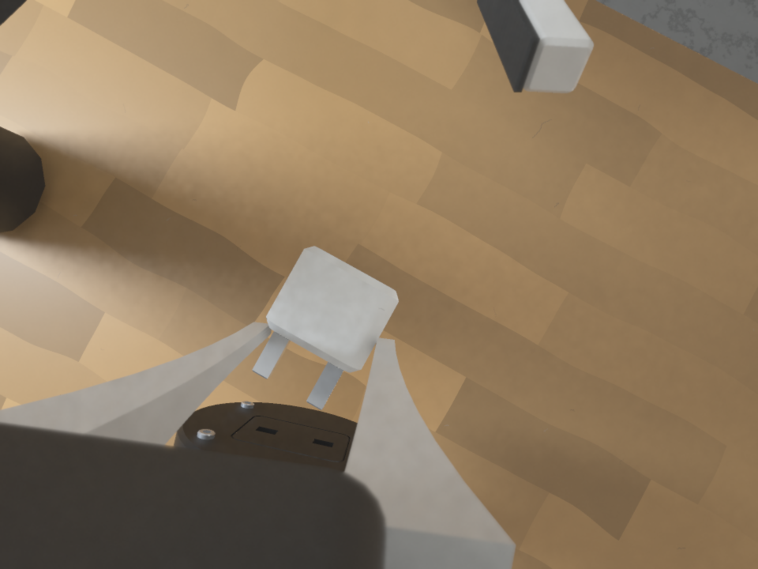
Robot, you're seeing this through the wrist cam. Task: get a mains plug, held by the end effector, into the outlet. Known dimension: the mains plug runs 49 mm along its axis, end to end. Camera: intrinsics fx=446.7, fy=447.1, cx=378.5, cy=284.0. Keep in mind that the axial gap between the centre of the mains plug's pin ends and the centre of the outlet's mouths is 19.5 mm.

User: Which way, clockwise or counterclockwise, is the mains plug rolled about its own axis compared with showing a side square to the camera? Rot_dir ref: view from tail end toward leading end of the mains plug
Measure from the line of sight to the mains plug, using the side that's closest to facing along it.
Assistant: clockwise

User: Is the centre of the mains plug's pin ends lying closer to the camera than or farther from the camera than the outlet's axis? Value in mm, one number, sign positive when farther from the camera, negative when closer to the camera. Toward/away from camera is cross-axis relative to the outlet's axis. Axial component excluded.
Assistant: -11.4

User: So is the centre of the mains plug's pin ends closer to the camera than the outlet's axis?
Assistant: yes

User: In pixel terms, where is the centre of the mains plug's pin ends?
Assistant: (287, 389)

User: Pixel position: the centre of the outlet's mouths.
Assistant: (294, 436)

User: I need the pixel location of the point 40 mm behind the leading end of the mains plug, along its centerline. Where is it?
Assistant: (342, 291)

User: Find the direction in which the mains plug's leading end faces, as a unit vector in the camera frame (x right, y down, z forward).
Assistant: [-0.48, 0.87, -0.04]

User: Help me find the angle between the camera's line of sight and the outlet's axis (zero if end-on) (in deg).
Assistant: 72 degrees

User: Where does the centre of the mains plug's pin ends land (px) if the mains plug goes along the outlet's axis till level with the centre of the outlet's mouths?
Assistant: (275, 444)

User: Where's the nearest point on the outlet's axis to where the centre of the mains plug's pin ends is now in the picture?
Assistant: (305, 386)
